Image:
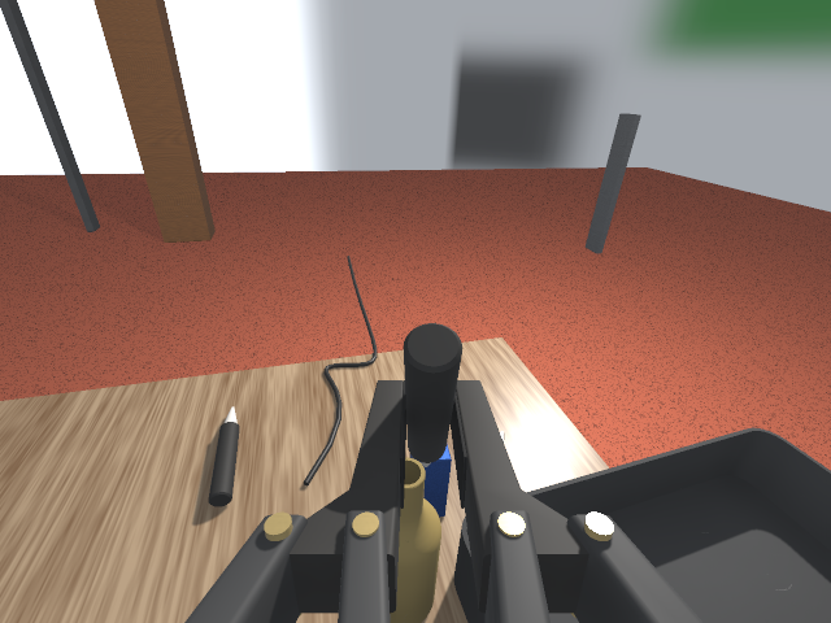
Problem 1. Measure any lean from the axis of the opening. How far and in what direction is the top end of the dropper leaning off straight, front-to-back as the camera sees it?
22° toward the camera
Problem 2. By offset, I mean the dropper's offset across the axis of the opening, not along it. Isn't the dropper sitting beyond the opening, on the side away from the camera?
No
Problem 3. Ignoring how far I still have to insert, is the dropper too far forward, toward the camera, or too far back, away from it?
It's too far forward.
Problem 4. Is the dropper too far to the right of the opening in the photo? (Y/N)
Y
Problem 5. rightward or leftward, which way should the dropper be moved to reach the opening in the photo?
leftward
